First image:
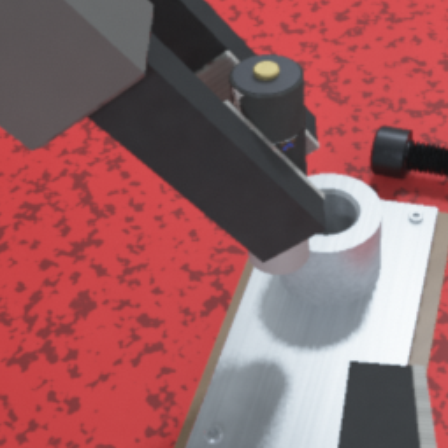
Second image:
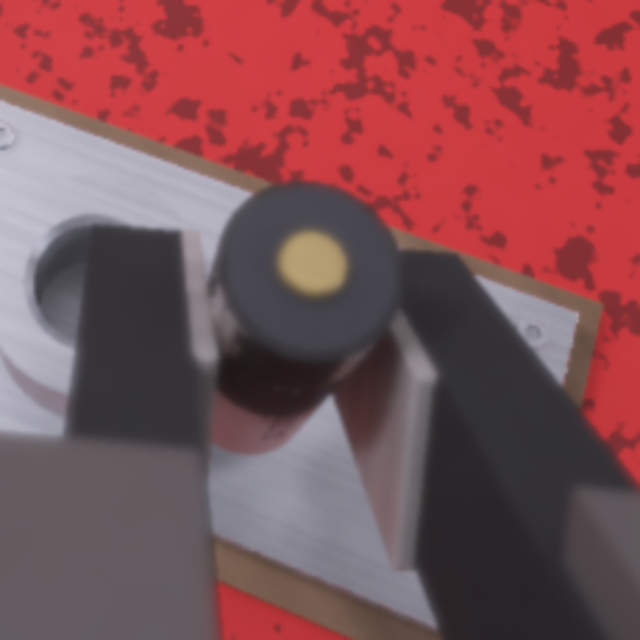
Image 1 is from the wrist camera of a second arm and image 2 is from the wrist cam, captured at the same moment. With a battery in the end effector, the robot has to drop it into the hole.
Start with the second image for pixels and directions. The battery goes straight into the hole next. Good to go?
Not yet. Move the battery 16.9 mm to the left and 13.8 mm toward the top of the picture. Then slide it straight in.
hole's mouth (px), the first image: (326, 211)
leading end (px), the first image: (279, 253)
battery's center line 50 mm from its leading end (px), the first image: (266, 73)
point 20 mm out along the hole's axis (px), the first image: (324, 150)
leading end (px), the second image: (245, 389)
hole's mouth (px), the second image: (93, 281)
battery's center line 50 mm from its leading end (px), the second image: (310, 266)
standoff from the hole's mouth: 5.5 mm
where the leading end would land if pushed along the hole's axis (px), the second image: (239, 396)
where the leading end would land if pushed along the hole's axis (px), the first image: (280, 268)
